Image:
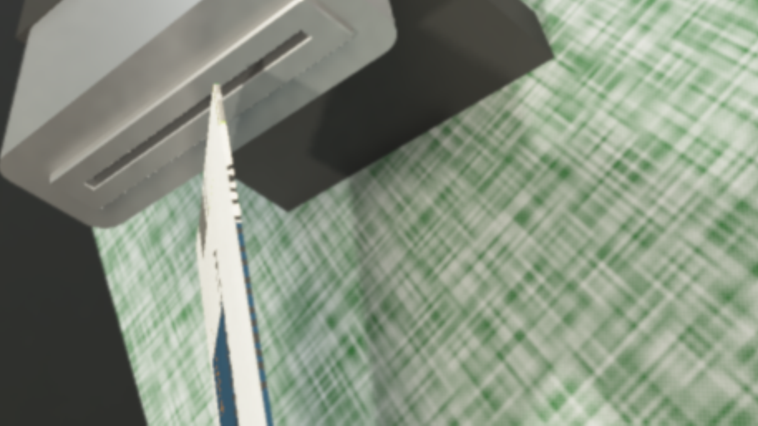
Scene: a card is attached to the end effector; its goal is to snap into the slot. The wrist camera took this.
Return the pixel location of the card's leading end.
(206, 174)

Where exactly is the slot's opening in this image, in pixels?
(188, 117)

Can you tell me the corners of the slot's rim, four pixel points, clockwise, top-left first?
(85, 183), (299, 31), (309, 38), (94, 188)

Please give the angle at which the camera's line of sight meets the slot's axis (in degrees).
48

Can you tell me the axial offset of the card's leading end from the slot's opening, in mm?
4.6

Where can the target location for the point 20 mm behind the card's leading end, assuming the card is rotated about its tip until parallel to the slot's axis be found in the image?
(205, 274)

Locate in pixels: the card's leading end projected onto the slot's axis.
(187, 137)

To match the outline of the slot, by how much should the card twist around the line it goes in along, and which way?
Clockwise, 41°.

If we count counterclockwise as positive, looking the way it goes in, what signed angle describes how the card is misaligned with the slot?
41°

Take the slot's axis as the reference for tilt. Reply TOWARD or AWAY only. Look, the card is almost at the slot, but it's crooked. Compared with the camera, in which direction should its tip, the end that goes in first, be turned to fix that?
AWAY

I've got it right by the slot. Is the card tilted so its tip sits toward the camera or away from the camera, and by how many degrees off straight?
Tip toward the camera, 8°

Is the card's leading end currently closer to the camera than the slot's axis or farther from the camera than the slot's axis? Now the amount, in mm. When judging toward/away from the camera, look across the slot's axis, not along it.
9.7 mm farther

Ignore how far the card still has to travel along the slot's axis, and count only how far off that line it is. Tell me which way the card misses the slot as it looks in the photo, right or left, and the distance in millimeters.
Right, 3.3 millimeters

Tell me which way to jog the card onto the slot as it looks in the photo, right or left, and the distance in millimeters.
Left, 3.3 millimeters

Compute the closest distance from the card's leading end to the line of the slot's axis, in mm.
10.3
